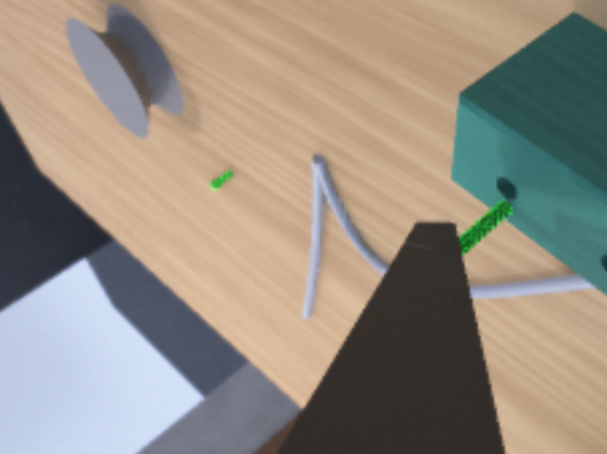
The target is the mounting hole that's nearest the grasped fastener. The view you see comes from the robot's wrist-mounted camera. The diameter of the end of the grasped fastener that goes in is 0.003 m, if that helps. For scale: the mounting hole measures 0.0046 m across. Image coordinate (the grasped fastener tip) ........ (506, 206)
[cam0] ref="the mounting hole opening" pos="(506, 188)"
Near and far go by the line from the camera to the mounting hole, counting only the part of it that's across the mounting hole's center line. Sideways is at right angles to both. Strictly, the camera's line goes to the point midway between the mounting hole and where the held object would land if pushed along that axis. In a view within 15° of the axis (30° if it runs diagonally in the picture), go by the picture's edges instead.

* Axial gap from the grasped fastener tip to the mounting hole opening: 0 mm
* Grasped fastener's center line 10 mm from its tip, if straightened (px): (467, 240)
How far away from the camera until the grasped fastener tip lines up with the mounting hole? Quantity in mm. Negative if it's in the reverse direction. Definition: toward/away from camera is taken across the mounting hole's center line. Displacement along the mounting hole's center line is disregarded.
-3
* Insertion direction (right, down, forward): [0.66, -0.53, 0.53]
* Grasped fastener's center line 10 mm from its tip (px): (467, 240)
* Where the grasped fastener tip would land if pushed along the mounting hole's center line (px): (507, 206)
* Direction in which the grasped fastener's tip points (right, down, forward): [0.66, -0.53, 0.53]
